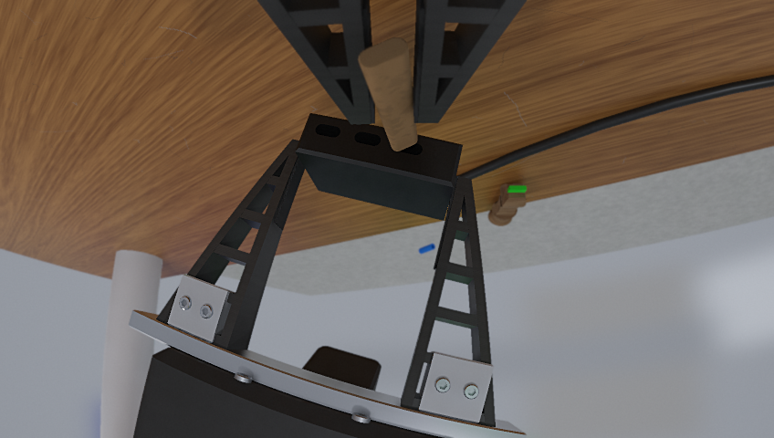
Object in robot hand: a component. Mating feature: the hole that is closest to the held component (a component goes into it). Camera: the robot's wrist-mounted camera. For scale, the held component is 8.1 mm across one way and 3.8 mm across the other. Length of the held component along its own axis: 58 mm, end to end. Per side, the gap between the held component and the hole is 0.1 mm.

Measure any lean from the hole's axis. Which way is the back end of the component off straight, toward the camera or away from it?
Toward the camera, by 13°.

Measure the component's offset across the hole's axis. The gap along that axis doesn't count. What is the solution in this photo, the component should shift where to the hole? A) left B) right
B

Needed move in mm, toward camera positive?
-1 mm

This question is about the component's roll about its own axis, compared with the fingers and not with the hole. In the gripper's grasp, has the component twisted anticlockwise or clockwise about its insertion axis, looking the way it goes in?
Anticlockwise

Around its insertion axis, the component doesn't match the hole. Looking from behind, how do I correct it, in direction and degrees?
Clockwise by 38°

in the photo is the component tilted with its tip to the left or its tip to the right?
right
